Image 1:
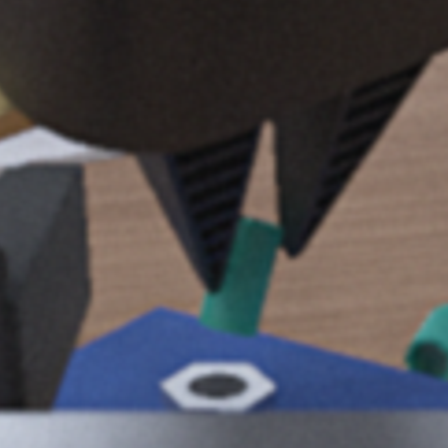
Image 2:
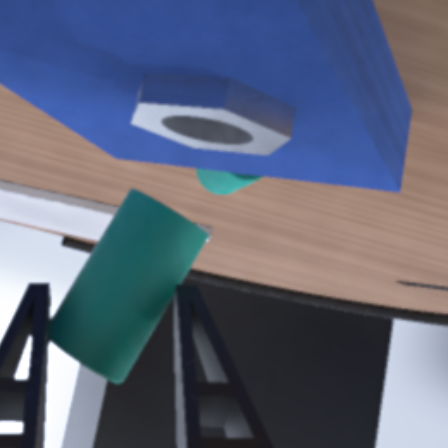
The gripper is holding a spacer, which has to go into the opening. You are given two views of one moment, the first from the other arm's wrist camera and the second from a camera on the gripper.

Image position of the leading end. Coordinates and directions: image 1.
(227, 327)
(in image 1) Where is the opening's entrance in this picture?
(218, 385)
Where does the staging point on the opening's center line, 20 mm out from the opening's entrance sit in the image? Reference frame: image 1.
(216, 288)
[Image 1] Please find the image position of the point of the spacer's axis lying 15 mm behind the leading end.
(246, 251)
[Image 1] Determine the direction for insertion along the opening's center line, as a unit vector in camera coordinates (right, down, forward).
[0.01, 0.94, 0.33]
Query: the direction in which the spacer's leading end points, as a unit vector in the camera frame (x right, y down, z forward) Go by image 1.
[-0.24, 0.96, 0.11]
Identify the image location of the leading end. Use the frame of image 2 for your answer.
(169, 212)
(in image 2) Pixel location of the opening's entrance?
(206, 130)
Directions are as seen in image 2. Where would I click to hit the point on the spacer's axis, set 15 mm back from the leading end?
(107, 314)
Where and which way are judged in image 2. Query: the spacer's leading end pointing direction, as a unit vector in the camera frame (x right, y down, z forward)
[0.53, -0.84, 0.12]
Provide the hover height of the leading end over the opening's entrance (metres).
0.0114
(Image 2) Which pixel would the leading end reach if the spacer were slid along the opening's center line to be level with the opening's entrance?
(187, 127)
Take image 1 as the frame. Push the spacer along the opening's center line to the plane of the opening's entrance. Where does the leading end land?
(228, 382)
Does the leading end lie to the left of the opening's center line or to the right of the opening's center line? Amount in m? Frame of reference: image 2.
0.0025 m left
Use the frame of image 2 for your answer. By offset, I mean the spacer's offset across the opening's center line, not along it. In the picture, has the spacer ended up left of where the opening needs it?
Yes
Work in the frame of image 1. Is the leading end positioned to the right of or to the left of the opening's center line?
right
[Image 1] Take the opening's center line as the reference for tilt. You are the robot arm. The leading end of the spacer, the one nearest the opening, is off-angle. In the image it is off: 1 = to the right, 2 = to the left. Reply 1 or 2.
2
